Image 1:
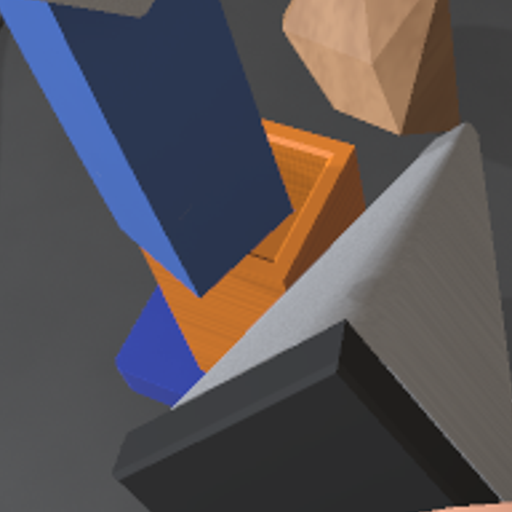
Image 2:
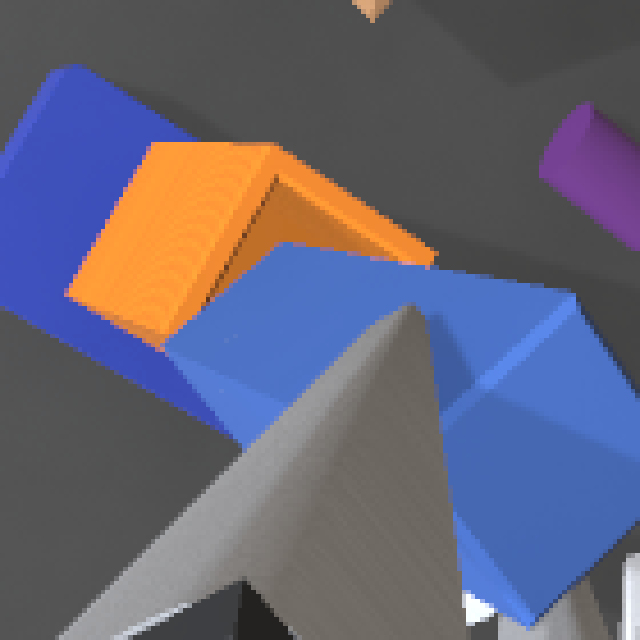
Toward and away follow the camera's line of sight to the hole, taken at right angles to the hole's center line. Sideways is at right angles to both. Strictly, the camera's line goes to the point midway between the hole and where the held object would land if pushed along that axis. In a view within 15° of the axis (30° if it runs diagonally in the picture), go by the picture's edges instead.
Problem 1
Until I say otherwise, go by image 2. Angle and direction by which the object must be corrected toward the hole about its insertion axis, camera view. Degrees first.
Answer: 20° counterclockwise
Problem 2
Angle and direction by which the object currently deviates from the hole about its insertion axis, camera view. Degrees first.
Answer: 20° clockwise
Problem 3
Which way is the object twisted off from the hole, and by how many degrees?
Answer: Clockwise, 20°
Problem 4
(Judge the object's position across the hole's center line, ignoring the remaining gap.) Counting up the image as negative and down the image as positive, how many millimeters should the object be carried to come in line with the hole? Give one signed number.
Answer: -11.3 mm
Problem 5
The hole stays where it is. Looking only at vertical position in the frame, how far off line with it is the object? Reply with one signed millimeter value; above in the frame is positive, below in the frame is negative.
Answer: -11.3 mm
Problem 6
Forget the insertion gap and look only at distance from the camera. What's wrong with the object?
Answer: Too close to the camera.
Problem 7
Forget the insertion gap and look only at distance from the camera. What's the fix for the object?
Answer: Move it away from the camera.
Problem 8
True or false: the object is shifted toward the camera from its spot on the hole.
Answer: True
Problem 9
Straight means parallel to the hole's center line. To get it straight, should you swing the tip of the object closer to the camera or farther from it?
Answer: closer
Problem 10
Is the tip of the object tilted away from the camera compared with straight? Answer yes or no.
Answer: yes
